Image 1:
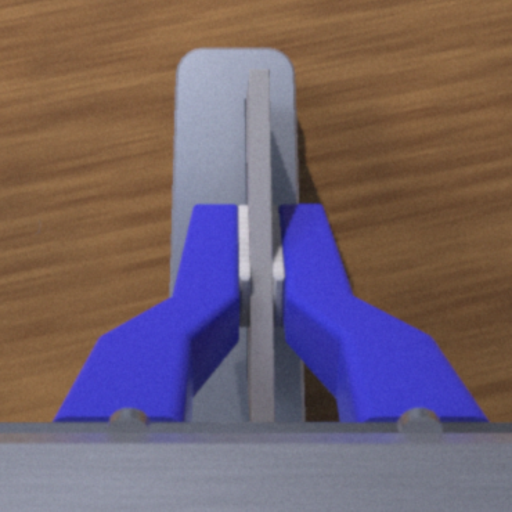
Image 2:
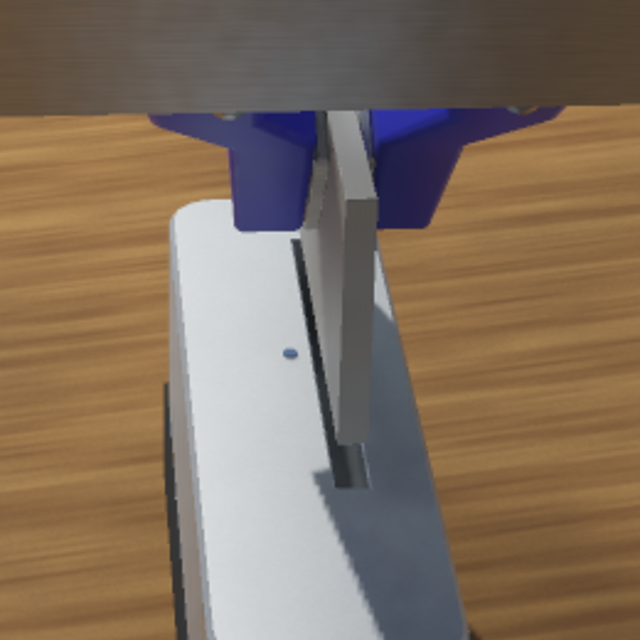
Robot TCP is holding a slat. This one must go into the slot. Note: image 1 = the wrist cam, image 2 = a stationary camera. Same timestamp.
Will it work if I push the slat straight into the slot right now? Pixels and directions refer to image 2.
Yes. It's lined up and straight, so guide it straight in.

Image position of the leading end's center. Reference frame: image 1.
(255, 233)

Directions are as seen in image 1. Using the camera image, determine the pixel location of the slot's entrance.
(255, 231)

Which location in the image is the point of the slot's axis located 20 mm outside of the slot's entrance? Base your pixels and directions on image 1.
(258, 237)

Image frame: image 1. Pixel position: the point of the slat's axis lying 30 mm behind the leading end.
(260, 243)

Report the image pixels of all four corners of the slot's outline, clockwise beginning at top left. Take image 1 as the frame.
(245, 99), (262, 99), (266, 381), (247, 381)

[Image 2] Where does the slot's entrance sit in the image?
(328, 353)

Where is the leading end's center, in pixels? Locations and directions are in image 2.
(328, 314)

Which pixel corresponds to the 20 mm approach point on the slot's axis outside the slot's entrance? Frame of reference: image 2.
(332, 228)

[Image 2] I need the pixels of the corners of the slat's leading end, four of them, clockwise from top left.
(293, 202), (320, 202), (368, 444), (337, 444)

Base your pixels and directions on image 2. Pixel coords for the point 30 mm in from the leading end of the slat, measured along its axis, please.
(334, 121)

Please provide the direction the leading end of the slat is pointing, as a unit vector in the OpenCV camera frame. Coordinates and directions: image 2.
[0.02, 0.90, 0.44]

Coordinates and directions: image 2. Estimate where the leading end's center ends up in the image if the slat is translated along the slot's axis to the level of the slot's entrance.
(326, 353)

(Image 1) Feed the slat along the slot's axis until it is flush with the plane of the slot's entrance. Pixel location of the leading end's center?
(254, 231)
